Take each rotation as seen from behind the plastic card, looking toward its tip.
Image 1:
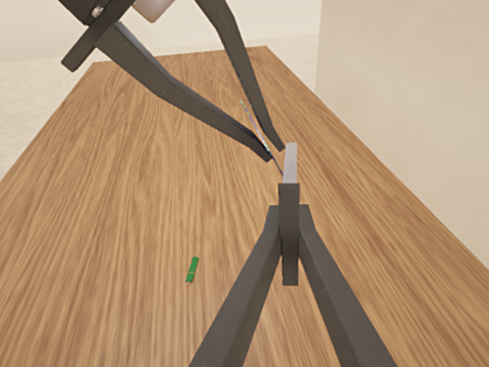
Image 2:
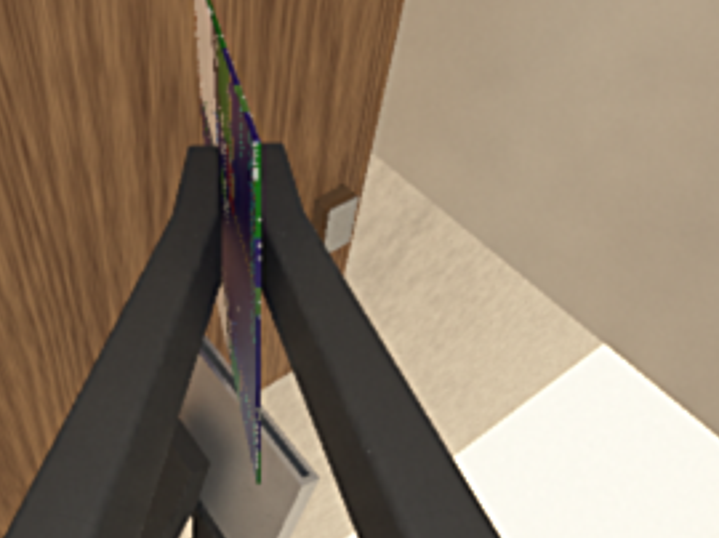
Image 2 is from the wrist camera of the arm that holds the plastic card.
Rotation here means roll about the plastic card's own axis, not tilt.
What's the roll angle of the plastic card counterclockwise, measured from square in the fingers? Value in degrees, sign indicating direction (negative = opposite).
+10
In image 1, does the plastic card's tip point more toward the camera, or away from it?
toward
